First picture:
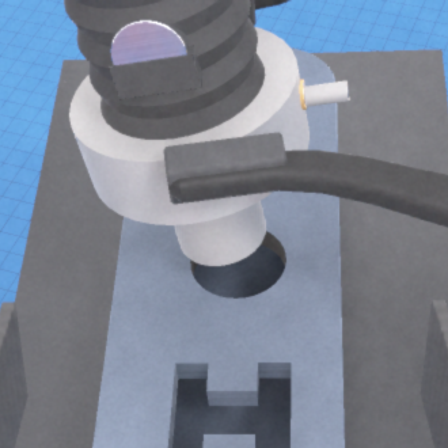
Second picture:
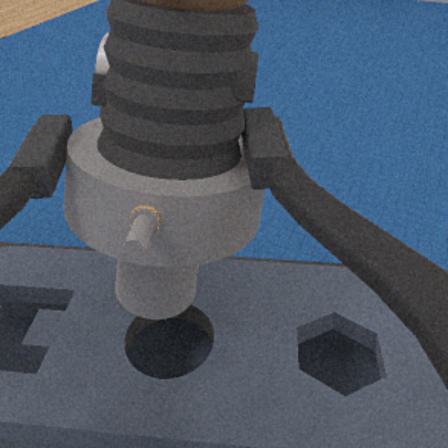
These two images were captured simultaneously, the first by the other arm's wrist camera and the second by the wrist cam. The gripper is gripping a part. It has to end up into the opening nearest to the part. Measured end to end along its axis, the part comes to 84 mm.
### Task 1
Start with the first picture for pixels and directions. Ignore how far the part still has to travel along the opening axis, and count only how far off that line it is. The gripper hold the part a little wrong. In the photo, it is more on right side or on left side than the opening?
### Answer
Left side

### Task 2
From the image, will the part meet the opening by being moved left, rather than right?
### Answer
No

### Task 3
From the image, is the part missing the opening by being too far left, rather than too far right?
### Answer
Yes

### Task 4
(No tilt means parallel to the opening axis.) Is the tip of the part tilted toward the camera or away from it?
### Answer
toward

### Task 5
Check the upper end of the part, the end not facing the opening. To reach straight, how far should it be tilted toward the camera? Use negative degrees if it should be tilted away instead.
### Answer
8°

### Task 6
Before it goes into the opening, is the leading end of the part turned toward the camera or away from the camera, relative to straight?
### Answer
toward

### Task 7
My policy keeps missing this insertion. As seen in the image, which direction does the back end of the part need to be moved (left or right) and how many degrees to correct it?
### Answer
Right, 7 degrees

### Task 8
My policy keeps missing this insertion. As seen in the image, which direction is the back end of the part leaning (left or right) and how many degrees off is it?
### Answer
Left, 7 degrees

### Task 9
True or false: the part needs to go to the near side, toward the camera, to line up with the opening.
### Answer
False

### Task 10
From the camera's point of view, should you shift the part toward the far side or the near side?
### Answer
The far side

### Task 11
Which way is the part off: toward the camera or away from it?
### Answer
Toward the camera, 3 mm.
